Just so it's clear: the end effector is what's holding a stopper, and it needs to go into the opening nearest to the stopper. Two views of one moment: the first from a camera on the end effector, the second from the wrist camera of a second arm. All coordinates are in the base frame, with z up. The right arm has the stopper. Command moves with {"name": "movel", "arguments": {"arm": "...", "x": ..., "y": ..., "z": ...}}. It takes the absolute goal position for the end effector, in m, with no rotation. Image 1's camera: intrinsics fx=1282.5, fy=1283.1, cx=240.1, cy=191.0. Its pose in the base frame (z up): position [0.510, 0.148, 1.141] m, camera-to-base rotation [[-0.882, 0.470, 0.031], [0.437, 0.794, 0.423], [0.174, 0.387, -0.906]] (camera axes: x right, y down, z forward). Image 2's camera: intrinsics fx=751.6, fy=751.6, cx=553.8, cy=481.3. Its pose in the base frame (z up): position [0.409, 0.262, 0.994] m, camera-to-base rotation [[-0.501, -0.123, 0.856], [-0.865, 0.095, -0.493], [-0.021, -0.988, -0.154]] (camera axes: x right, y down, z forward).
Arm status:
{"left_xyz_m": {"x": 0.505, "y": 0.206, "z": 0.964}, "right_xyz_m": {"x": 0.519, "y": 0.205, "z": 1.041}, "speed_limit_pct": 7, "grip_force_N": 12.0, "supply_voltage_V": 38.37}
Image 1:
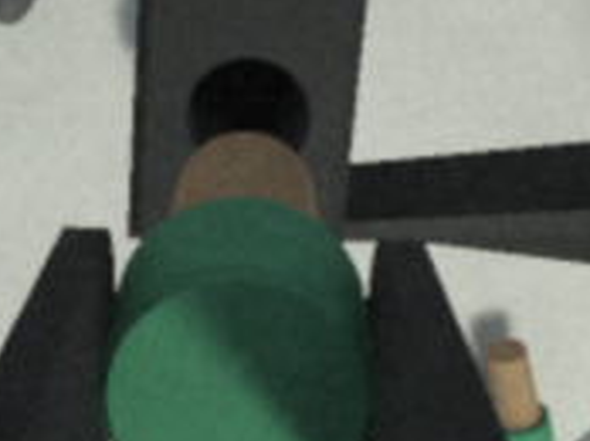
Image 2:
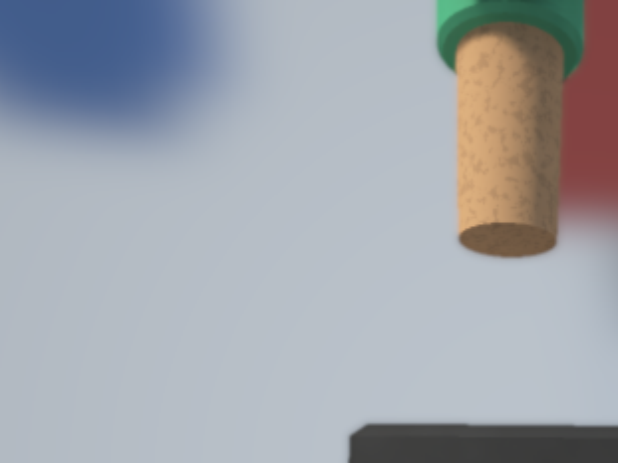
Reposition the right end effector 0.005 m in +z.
{"name": "movel", "arguments": {"arm": "right", "x": 0.519, "y": 0.205, "z": 1.046}}
